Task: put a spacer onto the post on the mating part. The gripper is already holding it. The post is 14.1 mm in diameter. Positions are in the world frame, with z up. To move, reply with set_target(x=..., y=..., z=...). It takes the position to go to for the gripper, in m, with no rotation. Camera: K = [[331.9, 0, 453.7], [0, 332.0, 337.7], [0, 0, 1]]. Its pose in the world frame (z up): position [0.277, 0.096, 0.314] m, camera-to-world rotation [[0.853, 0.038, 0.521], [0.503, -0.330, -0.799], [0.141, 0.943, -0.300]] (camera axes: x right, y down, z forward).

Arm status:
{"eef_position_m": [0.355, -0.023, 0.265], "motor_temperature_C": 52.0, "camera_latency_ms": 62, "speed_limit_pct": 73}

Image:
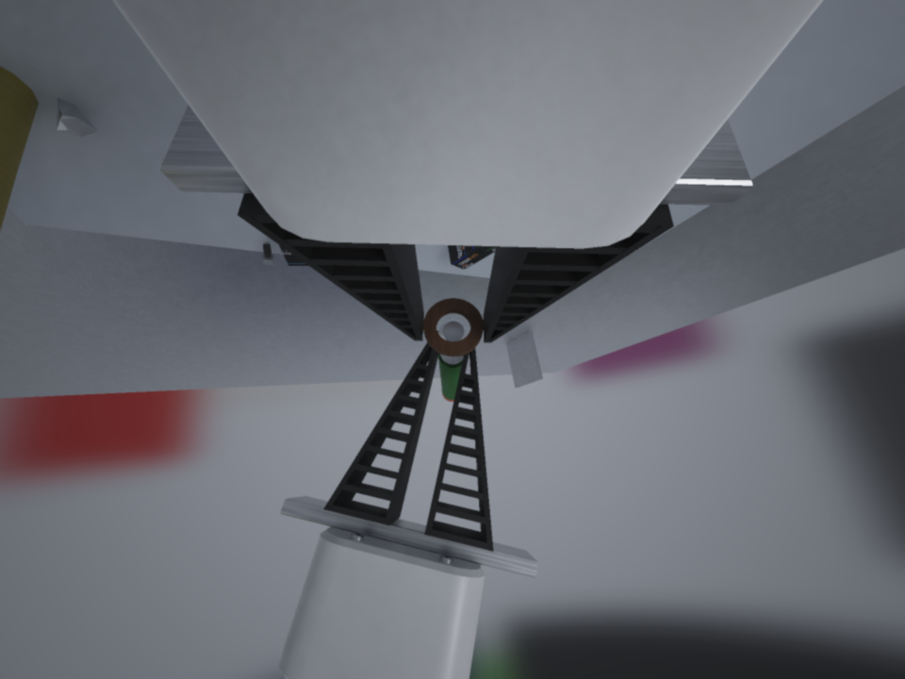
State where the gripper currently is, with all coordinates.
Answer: [0.355, -0.023, 0.265]
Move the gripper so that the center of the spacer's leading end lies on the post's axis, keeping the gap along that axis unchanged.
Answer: set_target(x=0.355, y=-0.023, z=0.265)
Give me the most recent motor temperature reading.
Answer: 52.0 C
